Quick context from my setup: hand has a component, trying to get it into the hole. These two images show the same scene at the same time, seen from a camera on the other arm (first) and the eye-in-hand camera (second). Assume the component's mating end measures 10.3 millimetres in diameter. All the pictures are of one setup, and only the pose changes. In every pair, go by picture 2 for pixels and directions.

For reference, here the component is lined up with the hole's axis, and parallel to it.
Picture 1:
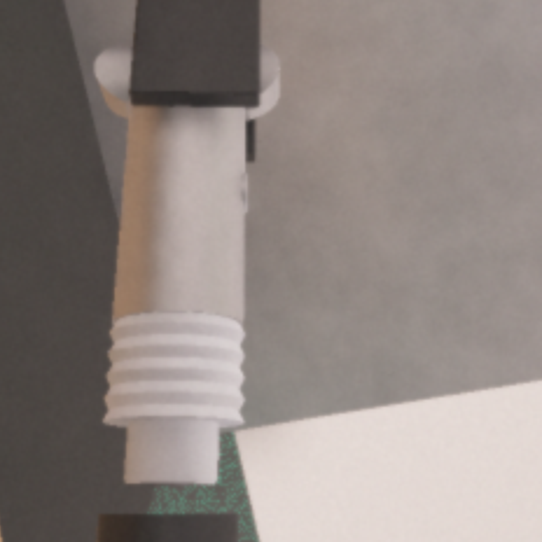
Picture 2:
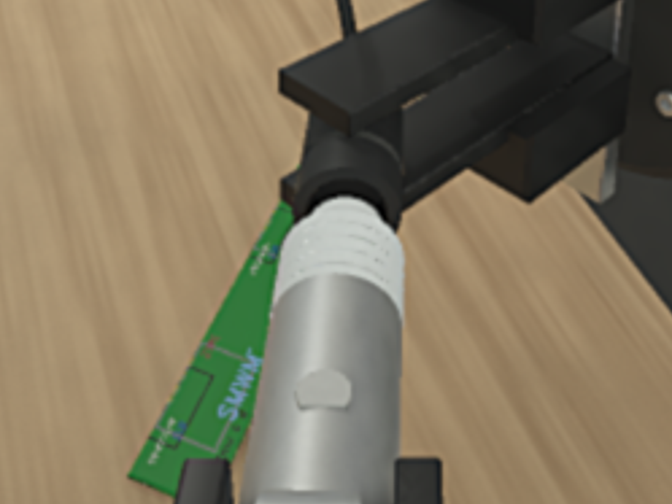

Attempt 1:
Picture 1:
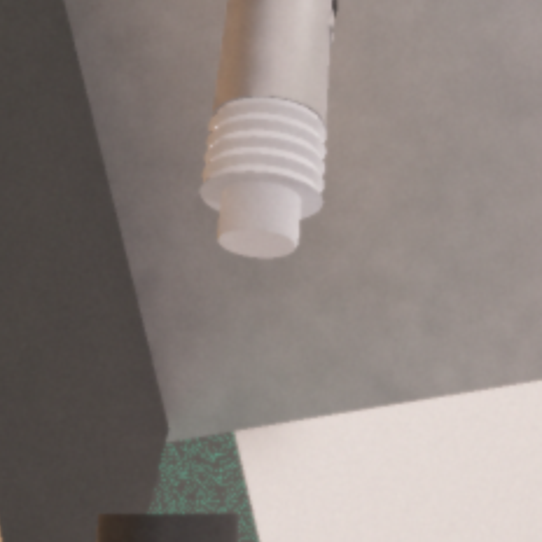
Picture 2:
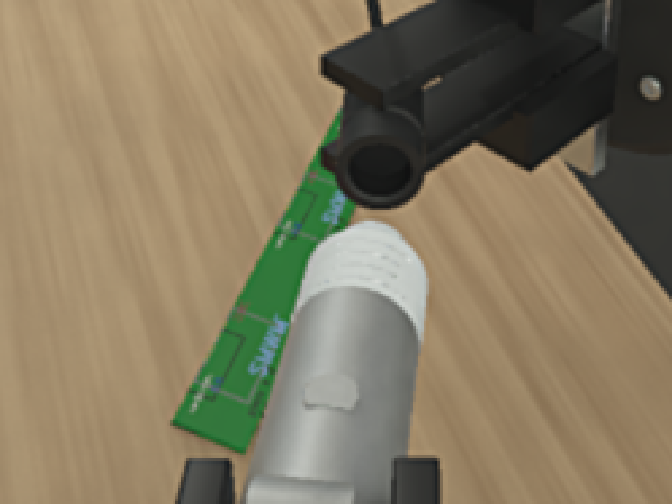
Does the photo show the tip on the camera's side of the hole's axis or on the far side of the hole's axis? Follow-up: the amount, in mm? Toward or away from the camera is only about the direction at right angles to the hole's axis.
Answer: 9.4 mm to the camera's side

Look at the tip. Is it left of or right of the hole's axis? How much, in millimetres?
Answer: 0.4 mm left

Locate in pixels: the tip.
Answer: [372, 252]

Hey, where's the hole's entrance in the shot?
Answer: [379, 173]

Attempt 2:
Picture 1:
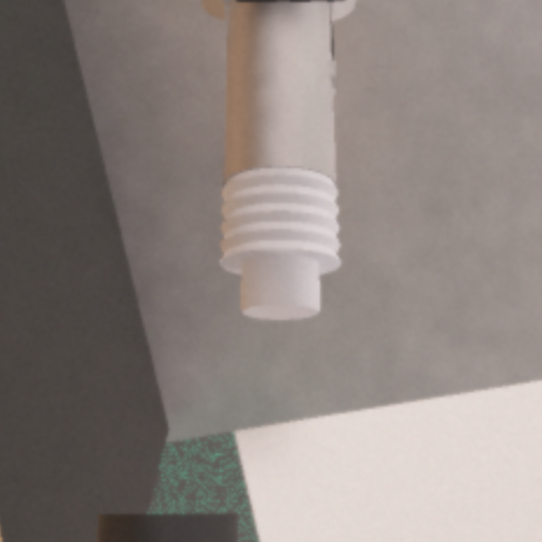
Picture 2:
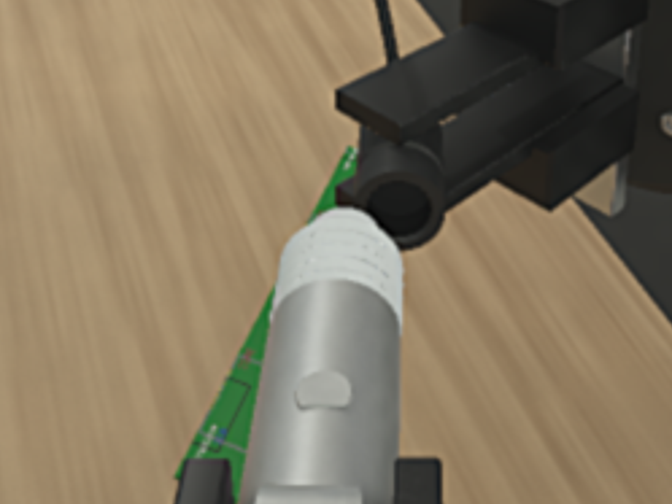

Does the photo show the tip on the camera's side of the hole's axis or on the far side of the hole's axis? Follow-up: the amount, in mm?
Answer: 12.2 mm to the camera's side

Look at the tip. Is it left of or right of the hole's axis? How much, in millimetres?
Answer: 7.8 mm left

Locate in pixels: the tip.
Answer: [344, 239]

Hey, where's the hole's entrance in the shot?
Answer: [398, 211]

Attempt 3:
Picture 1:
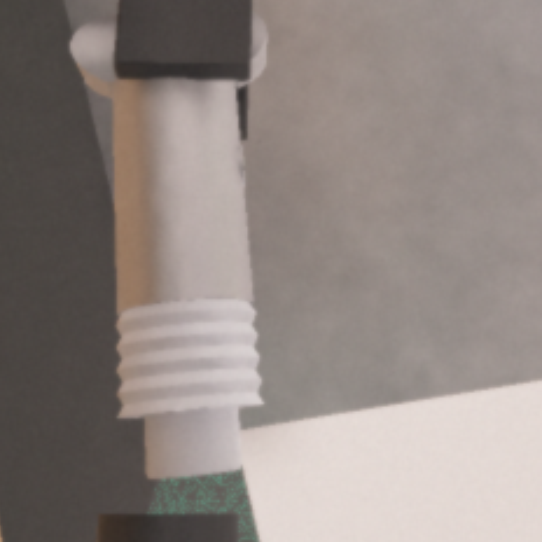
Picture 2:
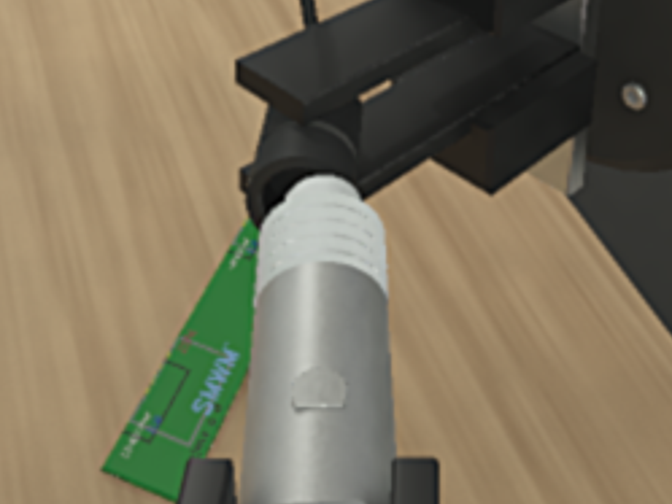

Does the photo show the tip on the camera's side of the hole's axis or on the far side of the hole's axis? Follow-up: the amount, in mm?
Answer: 3.3 mm to the camera's side

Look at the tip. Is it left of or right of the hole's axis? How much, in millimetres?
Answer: 3.2 mm right

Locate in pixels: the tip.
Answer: [322, 204]

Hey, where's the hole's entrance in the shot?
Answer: [299, 202]

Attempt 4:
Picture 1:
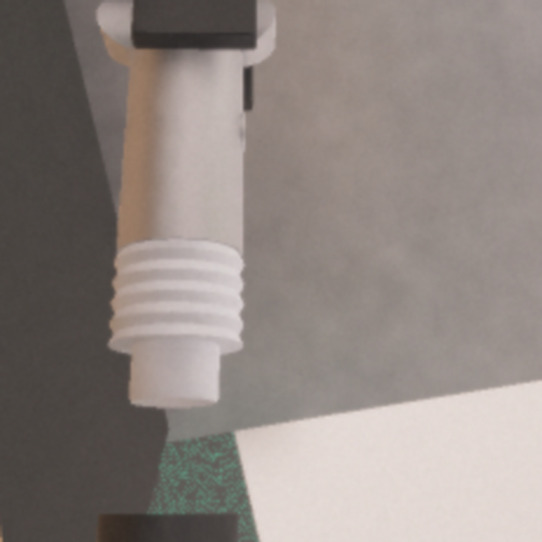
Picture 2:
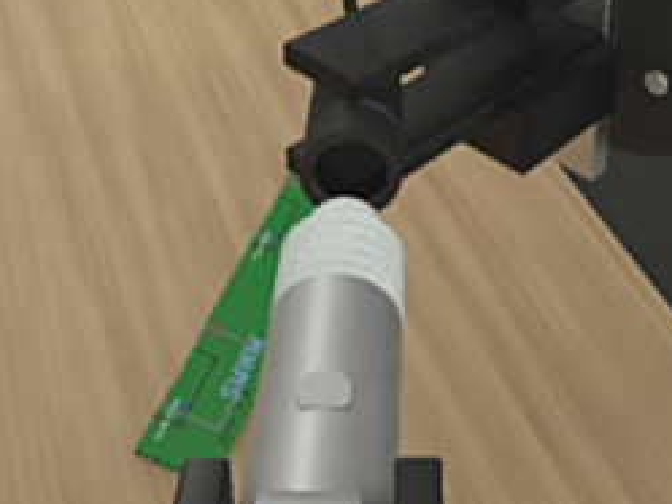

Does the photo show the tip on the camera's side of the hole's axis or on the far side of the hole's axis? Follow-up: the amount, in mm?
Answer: 0.1 mm to the far side

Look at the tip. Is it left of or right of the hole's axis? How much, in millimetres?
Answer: 0.0 mm

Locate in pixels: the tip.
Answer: [345, 228]

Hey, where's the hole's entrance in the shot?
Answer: [350, 175]
